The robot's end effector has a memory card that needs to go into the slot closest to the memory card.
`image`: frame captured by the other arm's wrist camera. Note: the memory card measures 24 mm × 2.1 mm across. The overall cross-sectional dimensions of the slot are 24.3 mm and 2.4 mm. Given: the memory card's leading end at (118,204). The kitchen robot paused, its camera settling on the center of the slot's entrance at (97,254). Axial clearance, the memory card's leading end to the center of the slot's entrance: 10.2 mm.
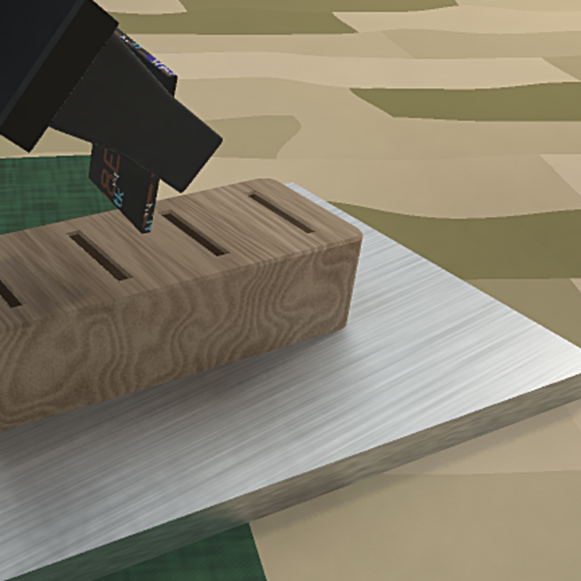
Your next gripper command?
Tilt the memory card's top 7.2 degrees left and 5.2 degrees farther from the camera, pivoting on its leading end. Move the memory card 4 mm left and 2 mm closer to the camera. Then push it straight in.

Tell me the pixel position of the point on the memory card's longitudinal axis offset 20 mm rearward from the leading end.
(131,112)

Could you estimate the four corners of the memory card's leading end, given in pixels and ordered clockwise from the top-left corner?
(88,178), (96,177), (150,233), (141,234)

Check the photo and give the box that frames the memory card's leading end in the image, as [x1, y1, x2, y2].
[88, 177, 150, 234]

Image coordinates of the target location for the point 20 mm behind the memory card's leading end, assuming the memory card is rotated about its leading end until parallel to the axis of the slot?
(118,108)

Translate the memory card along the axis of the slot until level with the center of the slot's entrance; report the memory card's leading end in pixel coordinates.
(117,249)

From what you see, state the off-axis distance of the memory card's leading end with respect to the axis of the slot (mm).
5
